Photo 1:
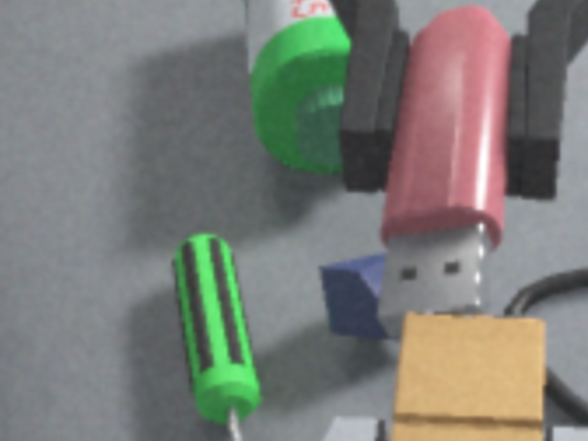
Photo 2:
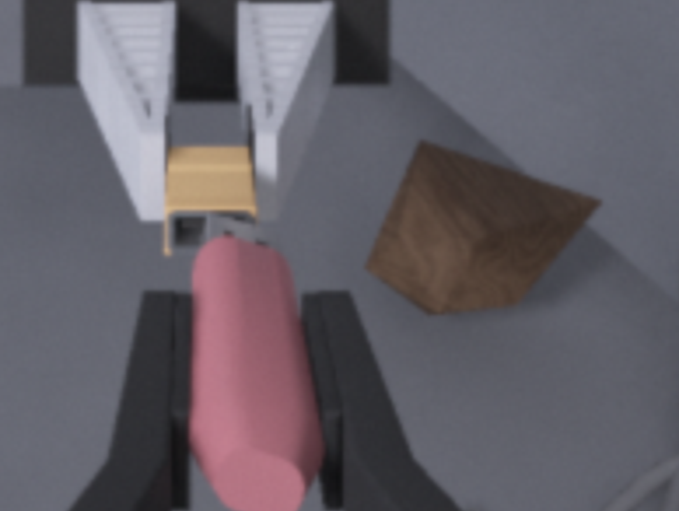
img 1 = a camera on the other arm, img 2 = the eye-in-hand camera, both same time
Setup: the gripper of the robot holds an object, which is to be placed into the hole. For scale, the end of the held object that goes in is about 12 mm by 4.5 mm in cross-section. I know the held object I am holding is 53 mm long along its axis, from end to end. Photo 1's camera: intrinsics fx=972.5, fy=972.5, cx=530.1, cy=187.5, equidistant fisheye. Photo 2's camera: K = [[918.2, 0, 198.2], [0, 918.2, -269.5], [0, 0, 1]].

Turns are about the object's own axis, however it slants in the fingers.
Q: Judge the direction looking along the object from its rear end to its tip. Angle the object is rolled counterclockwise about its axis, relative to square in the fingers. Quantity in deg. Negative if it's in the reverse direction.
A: -16.7

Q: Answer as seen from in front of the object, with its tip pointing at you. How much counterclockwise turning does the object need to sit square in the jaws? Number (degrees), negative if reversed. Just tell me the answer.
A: -16.7
